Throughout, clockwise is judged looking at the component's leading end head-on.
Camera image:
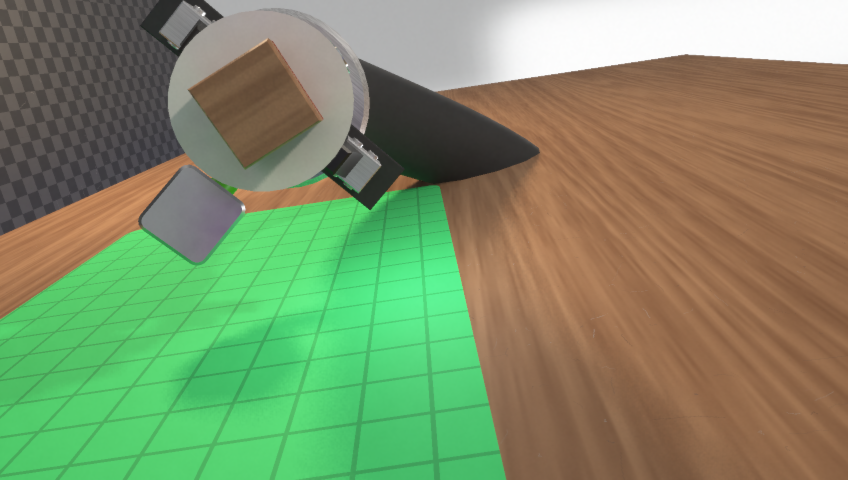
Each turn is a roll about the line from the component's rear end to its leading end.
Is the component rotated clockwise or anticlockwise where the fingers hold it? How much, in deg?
clockwise, 17.8°
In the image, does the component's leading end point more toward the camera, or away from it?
toward
